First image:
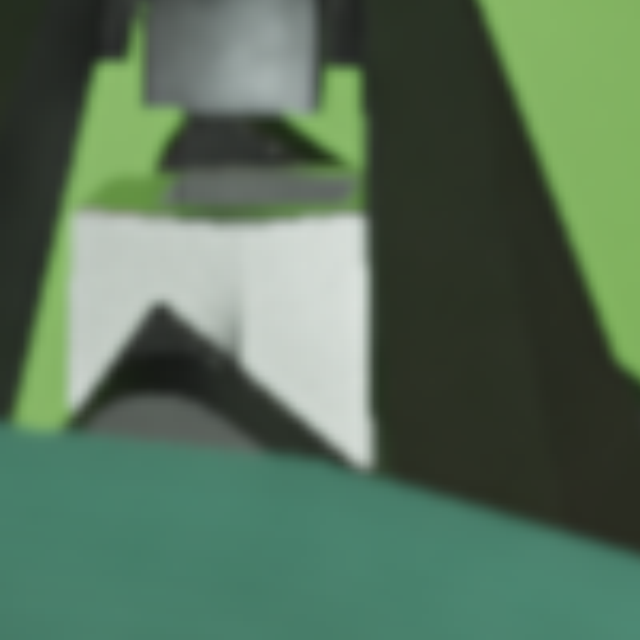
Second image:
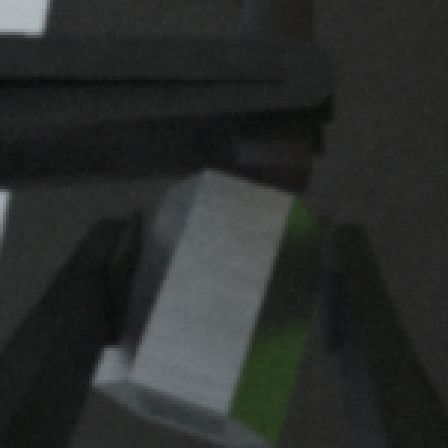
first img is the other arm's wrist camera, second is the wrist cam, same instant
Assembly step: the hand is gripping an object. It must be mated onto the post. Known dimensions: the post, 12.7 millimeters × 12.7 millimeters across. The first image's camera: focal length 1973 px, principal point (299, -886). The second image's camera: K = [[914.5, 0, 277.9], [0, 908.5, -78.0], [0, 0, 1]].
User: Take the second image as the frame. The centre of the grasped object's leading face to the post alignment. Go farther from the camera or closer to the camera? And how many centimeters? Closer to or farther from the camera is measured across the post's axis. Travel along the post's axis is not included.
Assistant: farther, 0.22 cm
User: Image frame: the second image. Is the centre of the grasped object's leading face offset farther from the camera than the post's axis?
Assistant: no
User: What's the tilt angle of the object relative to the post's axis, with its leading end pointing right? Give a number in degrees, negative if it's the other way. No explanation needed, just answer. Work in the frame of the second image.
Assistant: 15
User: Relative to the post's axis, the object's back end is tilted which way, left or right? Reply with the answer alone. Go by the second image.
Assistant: left
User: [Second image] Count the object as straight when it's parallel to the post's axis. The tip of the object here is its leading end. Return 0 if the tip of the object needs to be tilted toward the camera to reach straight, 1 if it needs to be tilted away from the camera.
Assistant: 0
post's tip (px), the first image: (235, 75)
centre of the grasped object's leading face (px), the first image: (260, 189)
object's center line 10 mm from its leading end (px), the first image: (262, 356)
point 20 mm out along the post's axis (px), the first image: (229, 371)
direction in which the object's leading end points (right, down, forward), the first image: [-0.02, -0.93, 0.36]
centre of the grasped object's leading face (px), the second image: (249, 211)
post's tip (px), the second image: (271, 178)
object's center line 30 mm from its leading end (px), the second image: (184, 407)
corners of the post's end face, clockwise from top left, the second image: (234, 162), (312, 166), (305, 193), (232, 190)
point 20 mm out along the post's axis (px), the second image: (266, 304)
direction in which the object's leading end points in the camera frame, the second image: [0.29, -0.74, 0.61]
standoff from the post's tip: 0.63 cm
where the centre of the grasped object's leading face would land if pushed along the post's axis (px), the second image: (251, 173)
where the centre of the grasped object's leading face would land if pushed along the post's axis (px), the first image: (262, 95)
